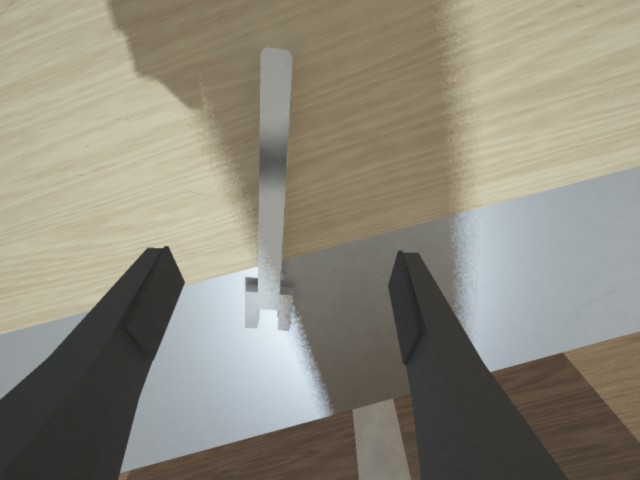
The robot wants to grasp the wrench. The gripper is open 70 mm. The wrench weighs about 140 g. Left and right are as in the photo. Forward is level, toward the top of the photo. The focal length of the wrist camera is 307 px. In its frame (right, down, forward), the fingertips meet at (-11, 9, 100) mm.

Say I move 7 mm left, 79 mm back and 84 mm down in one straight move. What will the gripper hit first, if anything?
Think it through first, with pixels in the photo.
Path of the gripper's tip: (285, 266) to (293, 293)
Height above the table: 72 mm to -12 mm
After 97 mm, a finger hits the table at (238, 298).
Answer: The table

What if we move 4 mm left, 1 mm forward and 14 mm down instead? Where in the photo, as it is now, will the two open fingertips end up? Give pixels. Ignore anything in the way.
(182, 240) and (374, 243)

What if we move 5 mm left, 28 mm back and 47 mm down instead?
(217, 259) and (356, 262)

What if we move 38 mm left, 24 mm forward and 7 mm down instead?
(43, 186) and (273, 191)

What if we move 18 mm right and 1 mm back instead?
(233, 267) and (446, 271)
